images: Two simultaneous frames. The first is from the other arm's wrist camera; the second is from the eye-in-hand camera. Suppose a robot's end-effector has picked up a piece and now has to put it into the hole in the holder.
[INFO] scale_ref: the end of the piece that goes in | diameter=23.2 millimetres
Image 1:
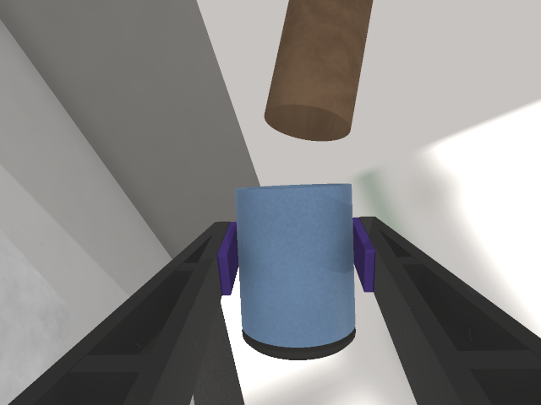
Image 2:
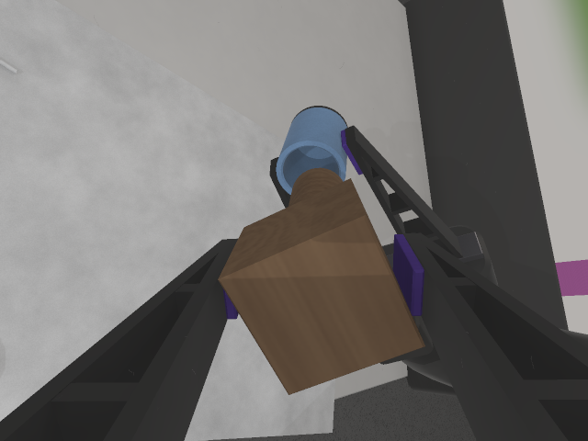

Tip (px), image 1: (306, 124)
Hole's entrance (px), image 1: (292, 186)
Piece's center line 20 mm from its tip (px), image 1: (319, 57)
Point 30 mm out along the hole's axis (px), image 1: (288, 76)
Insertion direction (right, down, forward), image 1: [0.04, 1.00, 0.07]
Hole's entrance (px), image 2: (310, 172)
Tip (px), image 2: (318, 194)
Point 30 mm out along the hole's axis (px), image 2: (302, 211)
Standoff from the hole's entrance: 16 mm
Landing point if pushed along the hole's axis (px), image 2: (322, 175)
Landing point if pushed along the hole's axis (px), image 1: (308, 185)

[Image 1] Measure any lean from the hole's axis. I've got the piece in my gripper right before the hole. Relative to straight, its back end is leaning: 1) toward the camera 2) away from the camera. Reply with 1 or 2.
2

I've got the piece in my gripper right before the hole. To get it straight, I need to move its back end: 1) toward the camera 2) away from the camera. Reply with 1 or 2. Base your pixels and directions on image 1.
1

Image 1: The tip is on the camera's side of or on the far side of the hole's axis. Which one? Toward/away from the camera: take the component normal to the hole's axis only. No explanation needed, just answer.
Camera's side

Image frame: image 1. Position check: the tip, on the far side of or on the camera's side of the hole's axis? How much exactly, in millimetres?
3 mm to the camera's side

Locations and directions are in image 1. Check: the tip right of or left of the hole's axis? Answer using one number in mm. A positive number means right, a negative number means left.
4

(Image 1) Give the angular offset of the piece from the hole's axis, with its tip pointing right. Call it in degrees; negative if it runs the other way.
-13
